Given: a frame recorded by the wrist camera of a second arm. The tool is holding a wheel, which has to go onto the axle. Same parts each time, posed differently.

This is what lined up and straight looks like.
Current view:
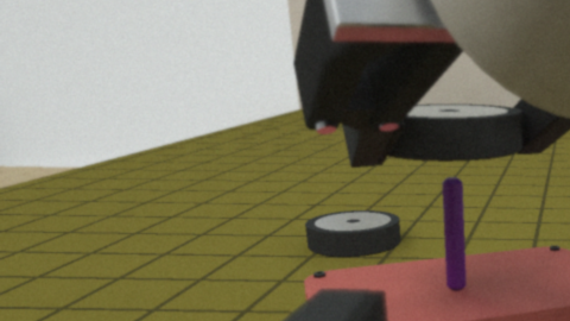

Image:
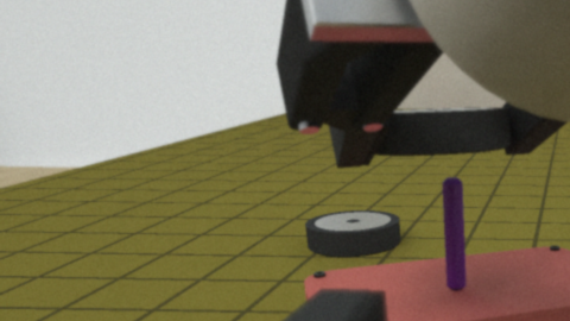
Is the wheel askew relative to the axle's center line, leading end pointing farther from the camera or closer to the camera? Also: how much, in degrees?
4° closer
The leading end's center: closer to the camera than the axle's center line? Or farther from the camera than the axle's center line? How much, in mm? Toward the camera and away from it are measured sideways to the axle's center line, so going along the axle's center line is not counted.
0.5 mm closer
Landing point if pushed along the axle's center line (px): [440, 178]

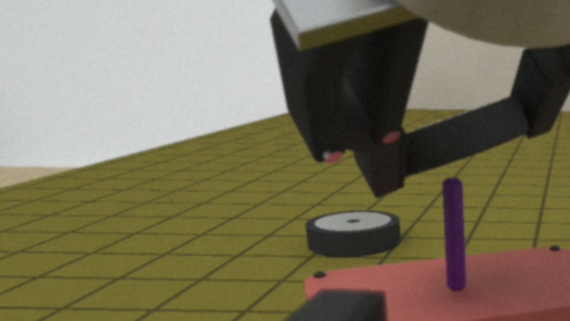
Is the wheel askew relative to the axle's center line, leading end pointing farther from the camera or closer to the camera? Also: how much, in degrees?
6° closer
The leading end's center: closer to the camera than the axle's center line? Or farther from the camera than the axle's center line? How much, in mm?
1.9 mm farther
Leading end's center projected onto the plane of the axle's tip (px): [464, 176]

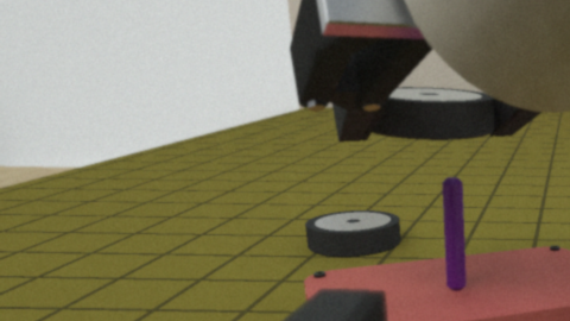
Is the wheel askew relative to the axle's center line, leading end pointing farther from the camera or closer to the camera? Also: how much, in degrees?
2° farther
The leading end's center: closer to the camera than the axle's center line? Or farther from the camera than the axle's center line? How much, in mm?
29.3 mm farther
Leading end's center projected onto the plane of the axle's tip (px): [431, 162]

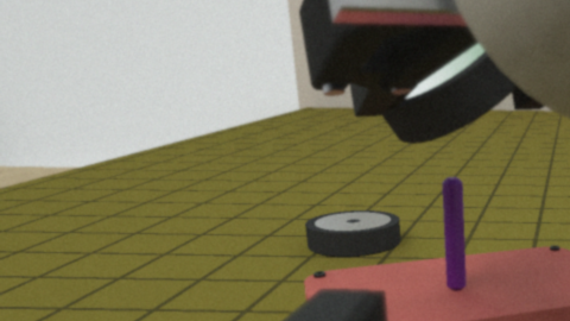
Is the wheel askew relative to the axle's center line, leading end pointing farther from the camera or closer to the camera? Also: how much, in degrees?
15° farther
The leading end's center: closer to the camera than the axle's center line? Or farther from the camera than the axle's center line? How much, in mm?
11.4 mm closer
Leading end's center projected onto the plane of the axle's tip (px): [466, 185]

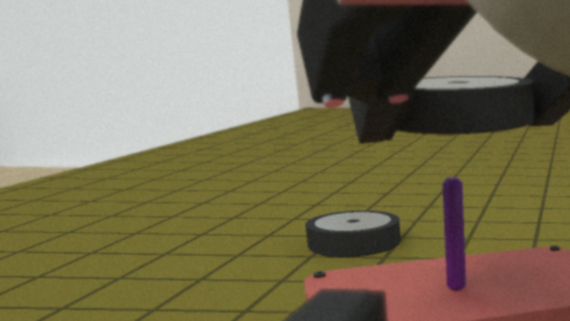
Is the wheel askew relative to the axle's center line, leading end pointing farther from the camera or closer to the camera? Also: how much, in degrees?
1° farther
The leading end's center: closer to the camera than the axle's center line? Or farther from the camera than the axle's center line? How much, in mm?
4.9 mm closer
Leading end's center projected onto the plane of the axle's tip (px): [463, 181]

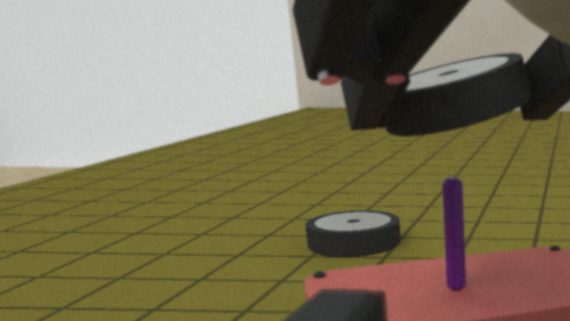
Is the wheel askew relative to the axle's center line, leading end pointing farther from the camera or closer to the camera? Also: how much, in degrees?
5° farther
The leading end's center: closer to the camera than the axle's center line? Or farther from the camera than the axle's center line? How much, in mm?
6.8 mm closer
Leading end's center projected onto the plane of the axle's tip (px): [462, 182]

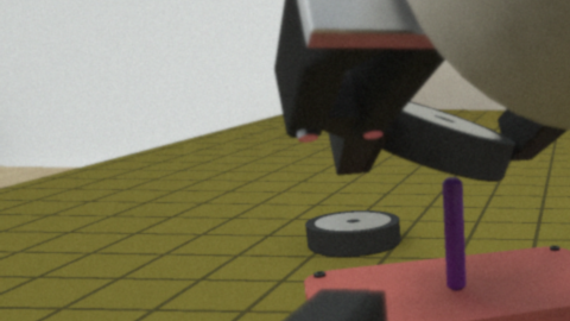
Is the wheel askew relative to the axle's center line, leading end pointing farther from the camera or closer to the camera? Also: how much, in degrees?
0°
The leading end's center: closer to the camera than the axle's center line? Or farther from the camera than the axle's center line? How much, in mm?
5.6 mm closer
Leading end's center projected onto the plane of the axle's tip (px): [434, 182]
